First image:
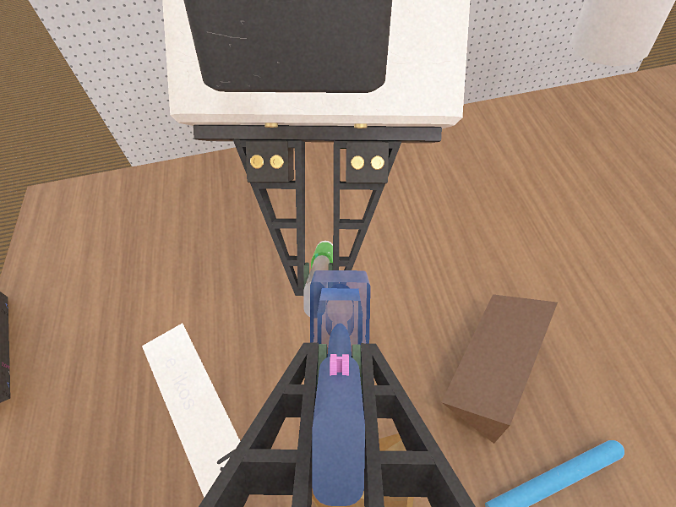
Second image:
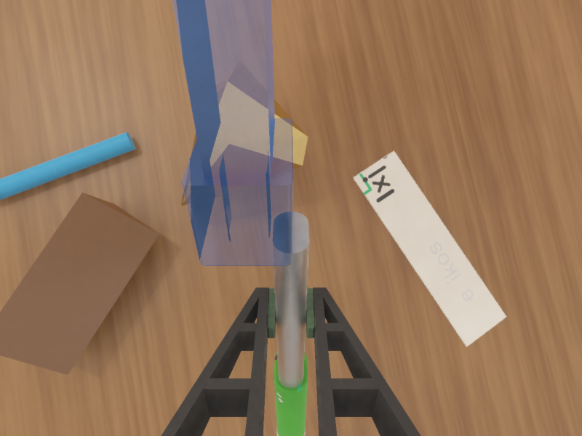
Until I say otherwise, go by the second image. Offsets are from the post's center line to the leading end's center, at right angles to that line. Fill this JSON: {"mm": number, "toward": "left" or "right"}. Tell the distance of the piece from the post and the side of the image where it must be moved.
{"mm": 10, "toward": "right"}
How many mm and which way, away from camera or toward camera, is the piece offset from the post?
2 mm away from the camera.
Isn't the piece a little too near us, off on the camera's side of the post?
No
